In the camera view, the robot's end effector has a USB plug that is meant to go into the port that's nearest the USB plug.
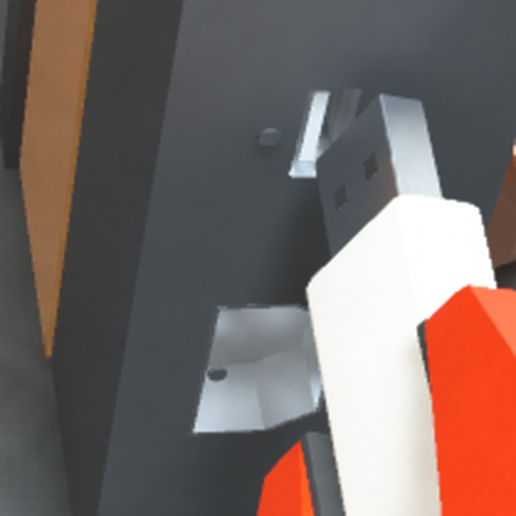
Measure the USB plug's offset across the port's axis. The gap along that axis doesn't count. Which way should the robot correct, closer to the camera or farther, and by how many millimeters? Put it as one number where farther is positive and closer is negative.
+1.9 mm

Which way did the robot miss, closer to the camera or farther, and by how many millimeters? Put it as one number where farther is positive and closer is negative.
-1.9 mm

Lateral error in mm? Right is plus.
3.7 mm

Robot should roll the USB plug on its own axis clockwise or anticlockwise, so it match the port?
anticlockwise

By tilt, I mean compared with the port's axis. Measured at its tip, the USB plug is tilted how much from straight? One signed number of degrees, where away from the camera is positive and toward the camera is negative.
-7.3°

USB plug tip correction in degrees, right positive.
-2.6

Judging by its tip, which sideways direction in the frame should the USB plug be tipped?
Left
